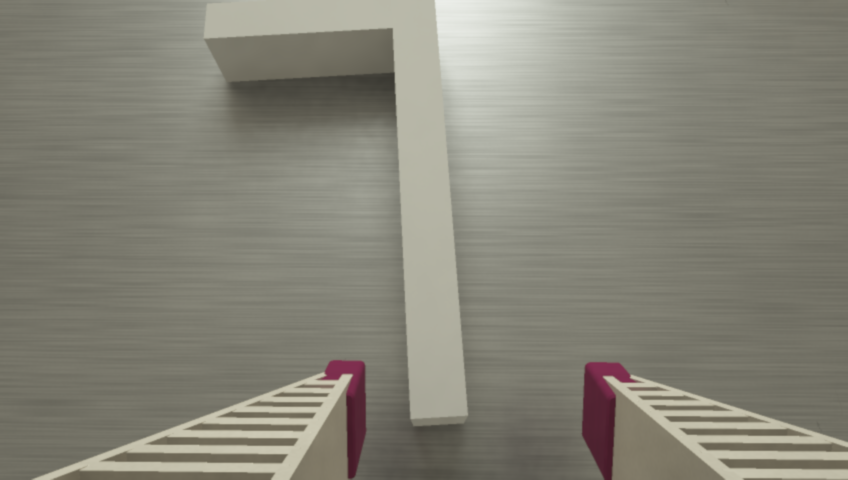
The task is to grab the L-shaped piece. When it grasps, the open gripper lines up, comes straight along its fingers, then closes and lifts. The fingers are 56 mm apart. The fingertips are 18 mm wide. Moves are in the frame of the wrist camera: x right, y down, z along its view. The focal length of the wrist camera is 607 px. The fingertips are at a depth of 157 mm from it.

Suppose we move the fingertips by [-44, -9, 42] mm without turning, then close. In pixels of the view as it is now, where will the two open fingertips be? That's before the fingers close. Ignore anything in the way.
[243, 338] and [413, 339]

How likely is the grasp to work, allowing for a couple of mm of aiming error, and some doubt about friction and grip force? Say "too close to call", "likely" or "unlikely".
unlikely
